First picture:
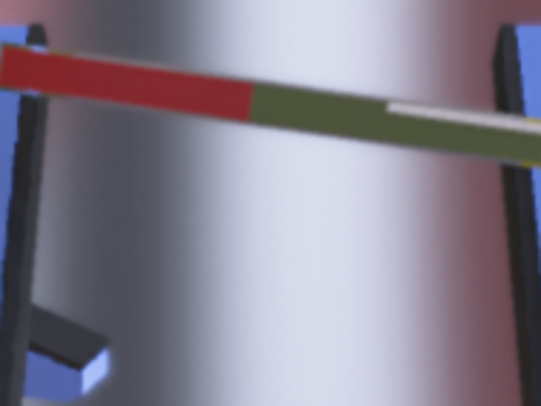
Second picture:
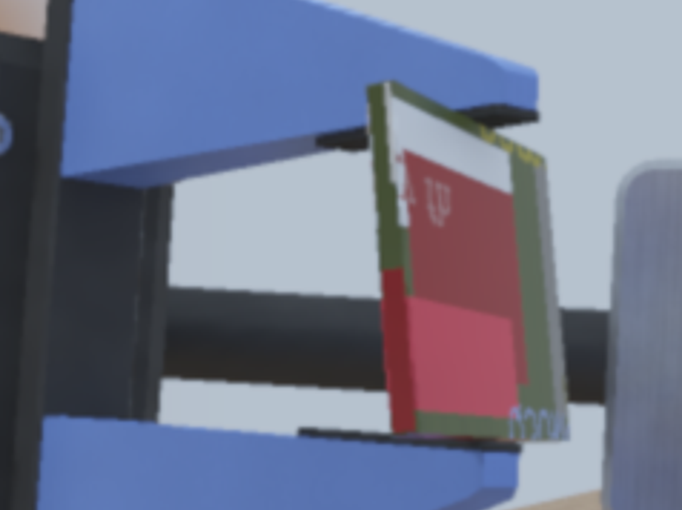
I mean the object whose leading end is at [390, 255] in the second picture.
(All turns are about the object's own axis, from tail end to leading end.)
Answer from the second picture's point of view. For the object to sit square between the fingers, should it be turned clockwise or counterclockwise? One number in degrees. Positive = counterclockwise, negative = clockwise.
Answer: -8
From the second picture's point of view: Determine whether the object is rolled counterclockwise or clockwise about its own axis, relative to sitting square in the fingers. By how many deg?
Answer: counterclockwise, 8°
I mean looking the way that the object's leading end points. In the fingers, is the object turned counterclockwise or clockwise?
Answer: clockwise
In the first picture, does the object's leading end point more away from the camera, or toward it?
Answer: away
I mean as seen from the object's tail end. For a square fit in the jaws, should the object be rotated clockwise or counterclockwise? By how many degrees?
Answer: counterclockwise, 8°
